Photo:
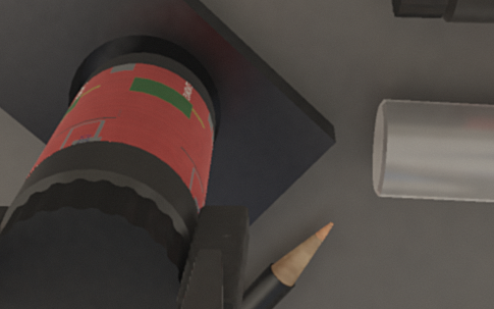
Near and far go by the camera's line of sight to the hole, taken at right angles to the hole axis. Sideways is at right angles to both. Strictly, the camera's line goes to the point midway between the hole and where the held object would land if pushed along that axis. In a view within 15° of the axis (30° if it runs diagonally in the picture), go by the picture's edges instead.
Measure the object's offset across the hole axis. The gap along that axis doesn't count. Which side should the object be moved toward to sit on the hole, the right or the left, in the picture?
left
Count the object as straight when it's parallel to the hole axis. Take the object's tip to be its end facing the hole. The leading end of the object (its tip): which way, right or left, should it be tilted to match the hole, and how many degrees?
Right, 3°
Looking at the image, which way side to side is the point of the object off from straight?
Left
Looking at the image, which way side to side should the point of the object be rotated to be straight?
Right
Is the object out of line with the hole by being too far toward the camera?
Yes
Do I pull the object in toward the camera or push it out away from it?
Push it out away from the camera, 2 mm.
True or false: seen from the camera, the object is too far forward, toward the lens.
True
